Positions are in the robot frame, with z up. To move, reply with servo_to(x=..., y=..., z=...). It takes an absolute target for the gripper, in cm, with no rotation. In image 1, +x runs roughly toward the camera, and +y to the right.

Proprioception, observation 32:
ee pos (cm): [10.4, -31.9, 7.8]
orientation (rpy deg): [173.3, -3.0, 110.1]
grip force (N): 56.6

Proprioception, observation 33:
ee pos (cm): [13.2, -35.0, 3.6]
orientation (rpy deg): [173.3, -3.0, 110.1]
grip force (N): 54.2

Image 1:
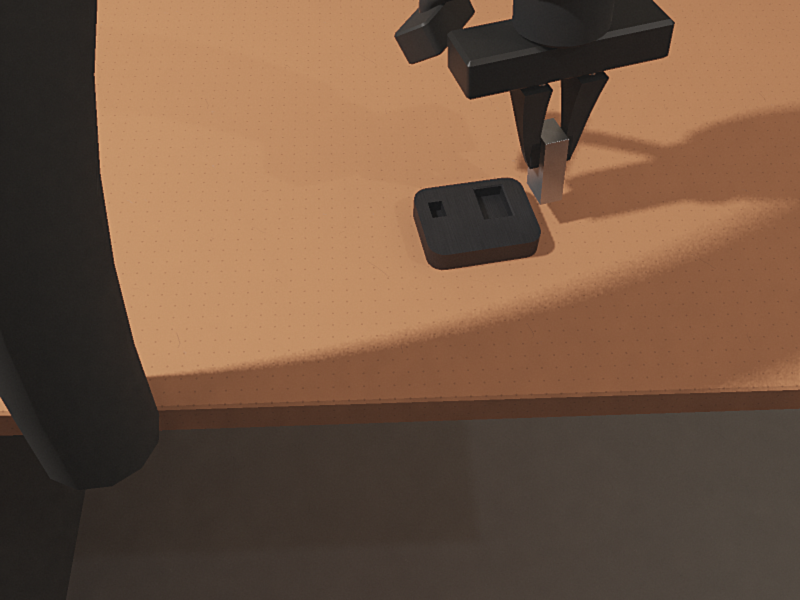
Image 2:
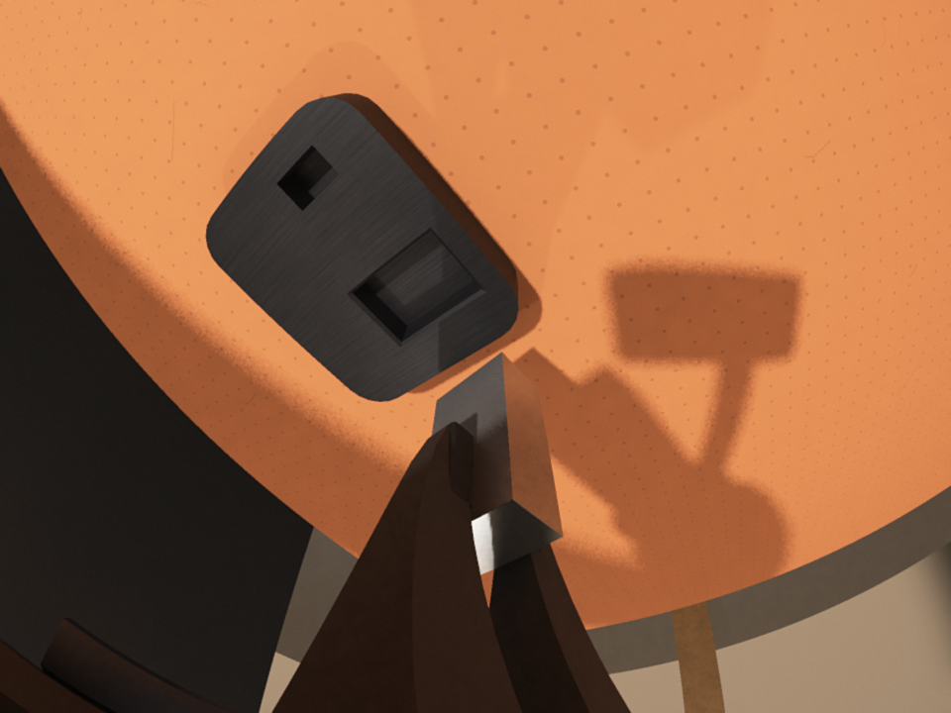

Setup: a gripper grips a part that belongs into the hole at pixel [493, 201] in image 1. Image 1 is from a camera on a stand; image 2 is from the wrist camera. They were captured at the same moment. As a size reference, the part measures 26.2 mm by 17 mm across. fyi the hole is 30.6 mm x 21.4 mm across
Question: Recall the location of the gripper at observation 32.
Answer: [10.4, -31.9, 7.8]
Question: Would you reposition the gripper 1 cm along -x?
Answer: servo_to(x=12.2, y=-35.0, z=3.6)
